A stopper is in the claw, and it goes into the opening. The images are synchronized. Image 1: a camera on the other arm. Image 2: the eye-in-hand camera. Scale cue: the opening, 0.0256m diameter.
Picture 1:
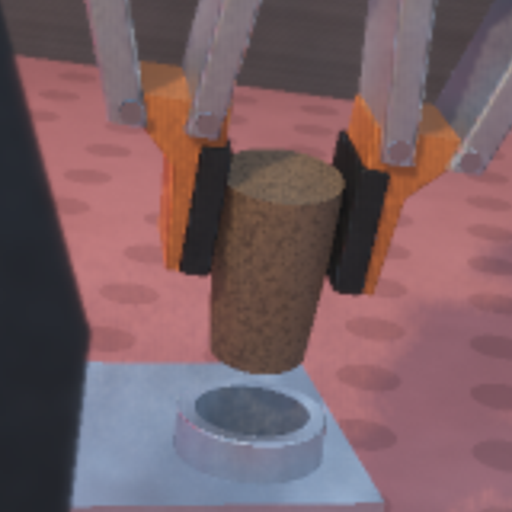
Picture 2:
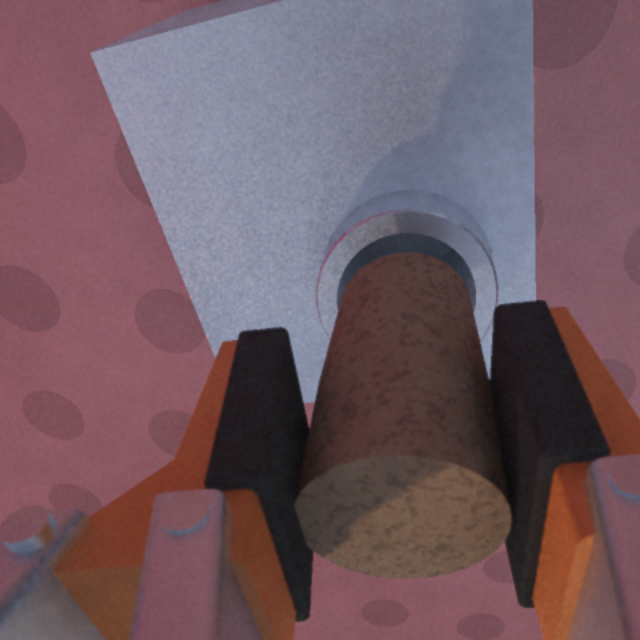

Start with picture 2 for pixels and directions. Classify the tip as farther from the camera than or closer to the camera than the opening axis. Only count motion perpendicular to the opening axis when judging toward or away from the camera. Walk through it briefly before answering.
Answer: Picture 2: tip at [405, 311], opening at [405, 302]
Picture 1: tip at [257, 348], opening at [252, 410]
Let g be the gap along the axis, d the offset away from picture 2's camera, and s the offset to the right in picture 2
s ≈ -0.1 mm
In picture 2 it looks 1.4 mm out along the axis: 0.45 g + 0.89 d = 1.4
In picture 1 it looks 13.6 mm out along the axis: 0.91 g - 0.42 d + 0.04 s = 13.6
Solving: g = 12.7 mm, d = -4.9 mm
=> closer
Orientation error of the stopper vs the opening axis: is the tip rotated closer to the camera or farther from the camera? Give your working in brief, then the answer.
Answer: If it were straight, the stopper would be seen about 28° from end-on
It's seen about 36° from end-on
Its rear end leans 36 - 28 = 8° farther from the camera, so its tip points closer to the camera
=> closer
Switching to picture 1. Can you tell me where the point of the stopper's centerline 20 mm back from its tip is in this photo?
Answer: [268, 269]
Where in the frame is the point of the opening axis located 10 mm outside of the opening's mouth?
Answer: [257, 369]
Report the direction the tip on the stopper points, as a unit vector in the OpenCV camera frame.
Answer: [-0.12, 0.84, 0.52]
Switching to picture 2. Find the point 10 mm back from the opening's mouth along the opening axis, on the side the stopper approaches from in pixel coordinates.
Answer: [404, 329]
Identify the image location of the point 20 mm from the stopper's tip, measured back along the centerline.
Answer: [403, 397]
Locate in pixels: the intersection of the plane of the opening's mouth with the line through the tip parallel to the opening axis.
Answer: [406, 277]
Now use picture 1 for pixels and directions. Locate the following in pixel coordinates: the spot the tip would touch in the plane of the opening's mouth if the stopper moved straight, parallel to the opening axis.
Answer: [250, 400]
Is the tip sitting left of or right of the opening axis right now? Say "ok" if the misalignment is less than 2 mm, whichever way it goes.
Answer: ok
